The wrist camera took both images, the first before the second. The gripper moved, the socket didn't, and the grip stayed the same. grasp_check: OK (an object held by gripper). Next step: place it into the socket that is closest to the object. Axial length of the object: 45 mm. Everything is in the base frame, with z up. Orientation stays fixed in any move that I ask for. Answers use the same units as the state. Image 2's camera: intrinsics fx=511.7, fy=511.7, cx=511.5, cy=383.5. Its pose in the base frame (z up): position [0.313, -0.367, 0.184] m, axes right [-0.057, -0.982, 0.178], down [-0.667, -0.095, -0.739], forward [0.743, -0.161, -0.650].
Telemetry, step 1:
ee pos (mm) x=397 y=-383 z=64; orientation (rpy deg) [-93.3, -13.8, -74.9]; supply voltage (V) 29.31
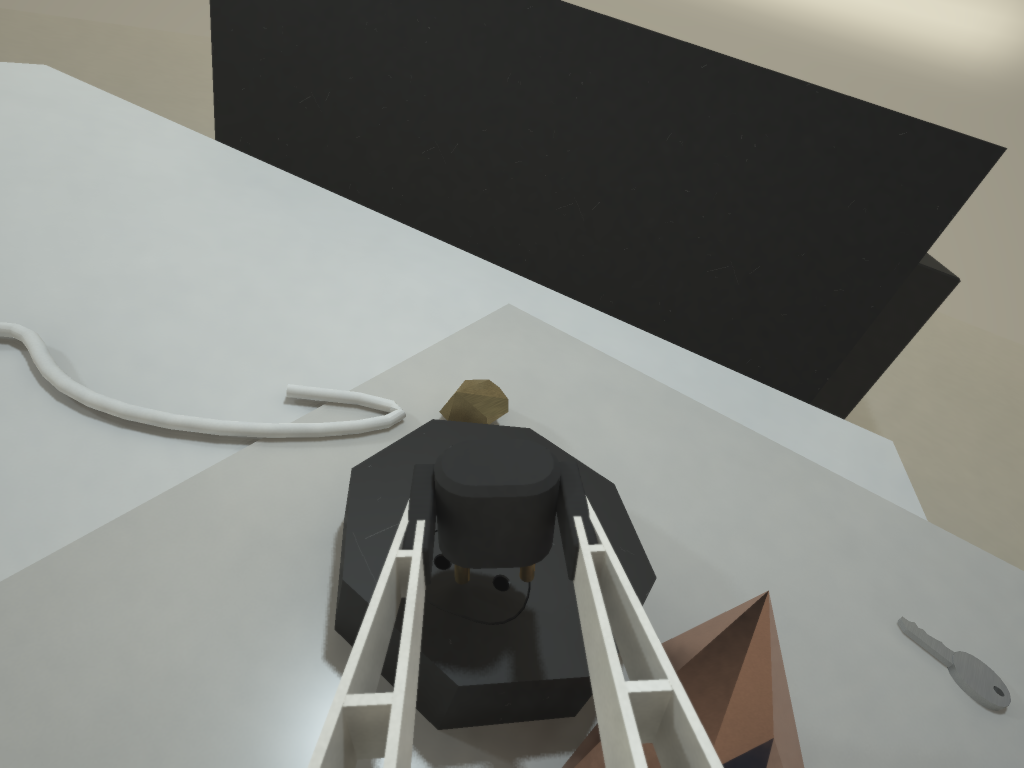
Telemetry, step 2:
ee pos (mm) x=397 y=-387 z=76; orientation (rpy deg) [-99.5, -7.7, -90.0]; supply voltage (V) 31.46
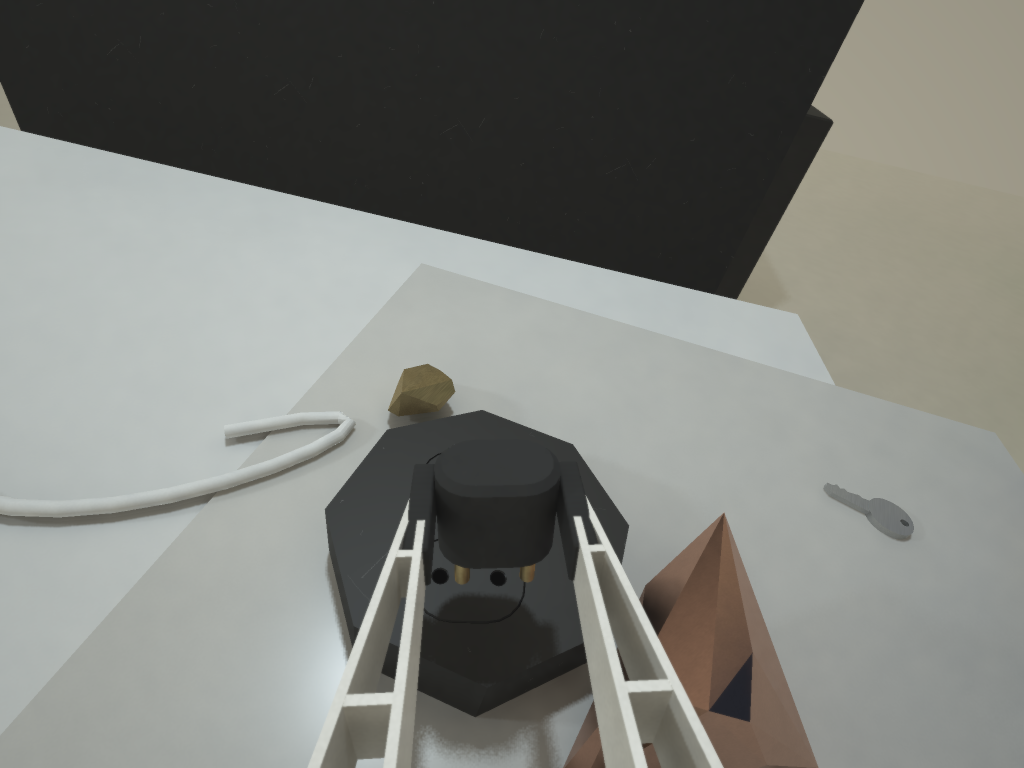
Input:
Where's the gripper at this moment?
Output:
x=397 y=-387 z=76
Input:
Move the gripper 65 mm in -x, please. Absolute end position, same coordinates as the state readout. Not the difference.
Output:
x=332 y=-387 z=76
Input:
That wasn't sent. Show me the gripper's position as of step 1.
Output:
x=397 y=-383 z=64
